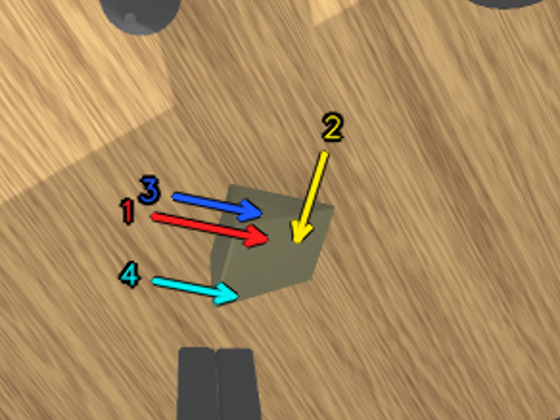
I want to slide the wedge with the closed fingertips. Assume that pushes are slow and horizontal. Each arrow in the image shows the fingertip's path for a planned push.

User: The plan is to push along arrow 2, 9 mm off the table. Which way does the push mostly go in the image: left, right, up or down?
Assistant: down

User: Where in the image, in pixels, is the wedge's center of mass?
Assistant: [258, 243]

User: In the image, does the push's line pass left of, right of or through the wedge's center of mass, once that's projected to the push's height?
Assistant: Right of it

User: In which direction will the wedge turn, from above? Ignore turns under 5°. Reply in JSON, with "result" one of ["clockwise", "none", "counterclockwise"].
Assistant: {"result": "clockwise"}
